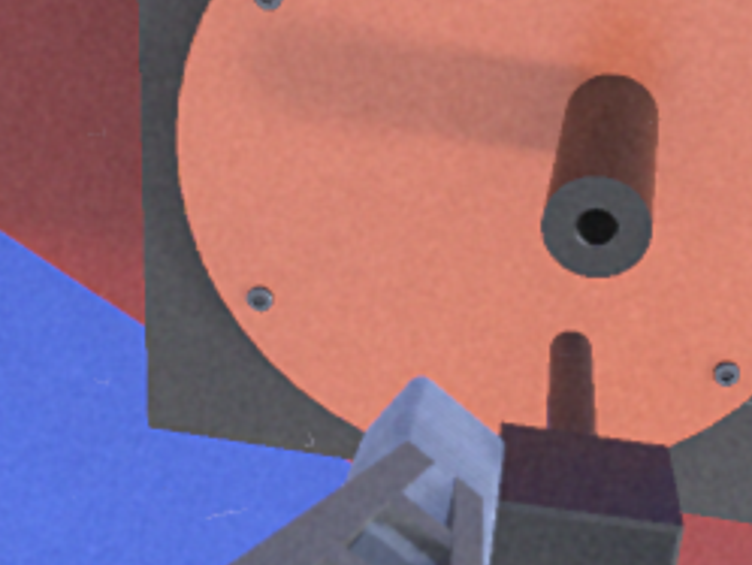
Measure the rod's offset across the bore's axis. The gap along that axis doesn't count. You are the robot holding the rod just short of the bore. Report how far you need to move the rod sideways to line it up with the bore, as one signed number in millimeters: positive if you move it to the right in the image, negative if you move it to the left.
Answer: +1.1 mm

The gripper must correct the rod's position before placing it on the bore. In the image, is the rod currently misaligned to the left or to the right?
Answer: To the left

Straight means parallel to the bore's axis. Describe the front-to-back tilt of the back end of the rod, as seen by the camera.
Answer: Leaning toward the camera

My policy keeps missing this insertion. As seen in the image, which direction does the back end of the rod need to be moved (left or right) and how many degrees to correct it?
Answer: Left, 3 degrees

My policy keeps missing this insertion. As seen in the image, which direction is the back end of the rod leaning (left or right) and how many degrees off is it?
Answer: Right, 3 degrees

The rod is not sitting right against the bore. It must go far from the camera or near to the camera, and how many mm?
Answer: Near to the camera, by 1.1 mm.

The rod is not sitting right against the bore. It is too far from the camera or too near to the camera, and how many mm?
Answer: Too far from the camera, by 1.1 mm.
